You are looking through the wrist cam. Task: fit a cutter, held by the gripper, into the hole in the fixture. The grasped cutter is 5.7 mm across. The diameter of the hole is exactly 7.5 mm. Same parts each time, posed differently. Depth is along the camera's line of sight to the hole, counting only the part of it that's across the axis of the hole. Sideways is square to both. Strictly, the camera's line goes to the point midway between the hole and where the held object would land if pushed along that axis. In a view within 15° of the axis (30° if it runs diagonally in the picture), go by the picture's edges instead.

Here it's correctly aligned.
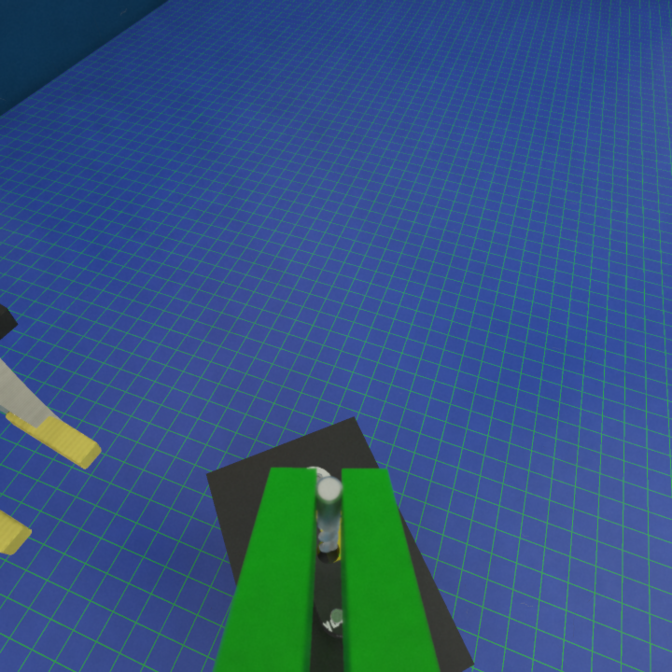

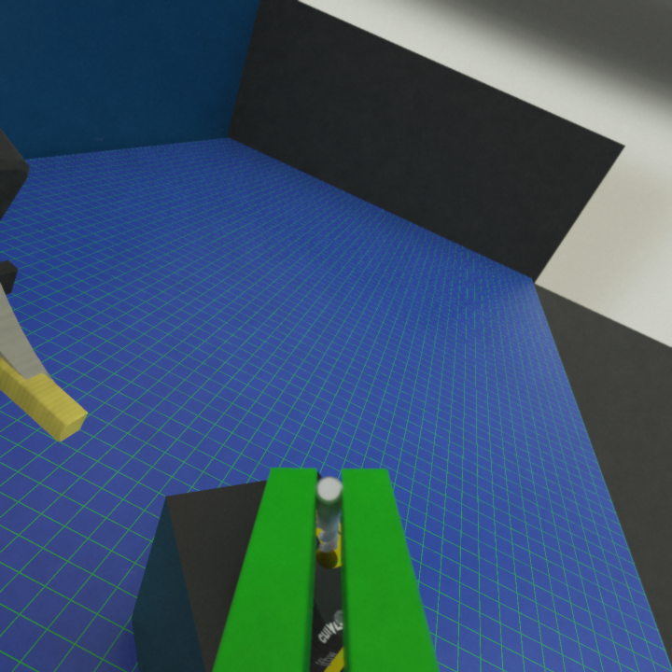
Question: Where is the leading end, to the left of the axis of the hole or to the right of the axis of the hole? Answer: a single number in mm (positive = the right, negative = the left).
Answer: -1.3
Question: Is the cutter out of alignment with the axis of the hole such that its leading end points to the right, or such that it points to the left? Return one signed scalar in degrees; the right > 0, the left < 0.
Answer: 6
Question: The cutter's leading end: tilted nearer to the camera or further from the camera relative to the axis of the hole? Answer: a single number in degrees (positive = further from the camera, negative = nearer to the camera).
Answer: 30
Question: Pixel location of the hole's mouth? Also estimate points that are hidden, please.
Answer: [326, 557]
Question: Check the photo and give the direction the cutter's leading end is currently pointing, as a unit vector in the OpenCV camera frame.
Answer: [-0.02, 0.57, 0.82]

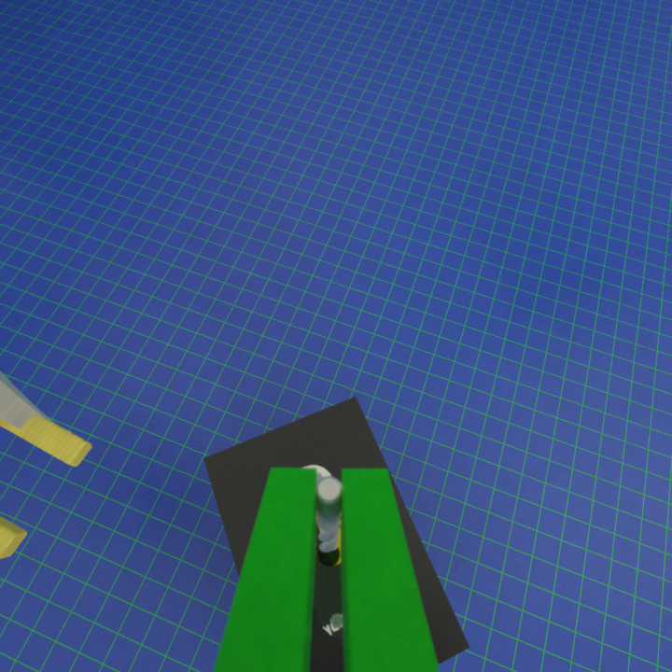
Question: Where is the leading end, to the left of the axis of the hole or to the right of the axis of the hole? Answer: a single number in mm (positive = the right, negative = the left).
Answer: 0.0
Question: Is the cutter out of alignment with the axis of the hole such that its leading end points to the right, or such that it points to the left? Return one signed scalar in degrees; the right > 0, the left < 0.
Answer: 0
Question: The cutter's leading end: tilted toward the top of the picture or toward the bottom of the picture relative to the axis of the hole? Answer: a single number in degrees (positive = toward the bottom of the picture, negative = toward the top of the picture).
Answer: 10
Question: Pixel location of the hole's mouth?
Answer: [328, 554]
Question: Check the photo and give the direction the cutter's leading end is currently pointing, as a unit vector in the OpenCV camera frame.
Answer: [-0.02, 0.57, 0.82]
